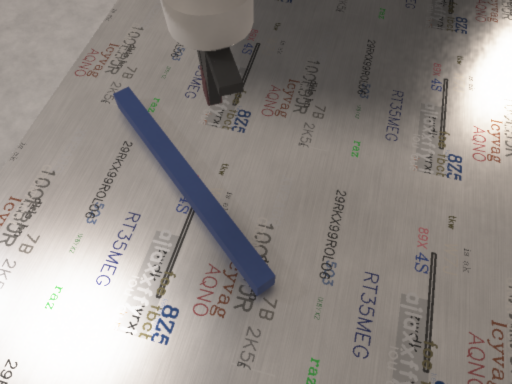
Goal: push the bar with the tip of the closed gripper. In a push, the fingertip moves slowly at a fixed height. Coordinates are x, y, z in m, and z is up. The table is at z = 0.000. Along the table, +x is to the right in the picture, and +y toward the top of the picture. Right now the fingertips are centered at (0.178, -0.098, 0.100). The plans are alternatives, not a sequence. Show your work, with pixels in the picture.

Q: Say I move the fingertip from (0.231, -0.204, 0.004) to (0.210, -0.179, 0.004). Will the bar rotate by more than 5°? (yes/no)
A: Center of mass: (185, 179)
Path: (289, 299) to (260, 267)
The line of the push goes through the center of mass.
That leaves almost no lever to turn it.
Answer: no

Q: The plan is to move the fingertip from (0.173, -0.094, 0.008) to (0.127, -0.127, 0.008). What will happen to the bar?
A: Center of mass: (185, 179)
Path: (216, 169) to (156, 204)
Looking along the push, its line passes 0.006 m left of the center of mass.
Pushing on the left turns it clockwise.
Answer: It slides, and turns clockwise by about 20° (seen from above).

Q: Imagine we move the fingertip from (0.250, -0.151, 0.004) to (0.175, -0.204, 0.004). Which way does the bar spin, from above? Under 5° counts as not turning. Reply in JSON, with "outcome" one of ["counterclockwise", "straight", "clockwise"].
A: Center of mass: (185, 179)
Path: (310, 232) to (212, 300)
Looking along the push, its line passes 0.097 m left of the center of mass.
Pushing on the left turns it clockwise.
Answer: {"outcome": "clockwise"}

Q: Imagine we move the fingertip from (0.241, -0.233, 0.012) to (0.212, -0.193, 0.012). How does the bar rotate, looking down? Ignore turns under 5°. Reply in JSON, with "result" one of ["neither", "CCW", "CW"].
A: Center of mass: (185, 179)
Path: (307, 338) to (263, 281)
The line of the push goes through the center of mass.
That leaves almost no lever to turn it.
Answer: {"result": "neither"}

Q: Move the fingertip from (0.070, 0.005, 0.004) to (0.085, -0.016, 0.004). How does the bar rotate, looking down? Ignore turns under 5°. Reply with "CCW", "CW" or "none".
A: Center of mass: (185, 179)
Path: (114, 86) to (126, 102)
The line of the push goes through the center of mass.
That leaves almost no lever to turn it.
Answer: none
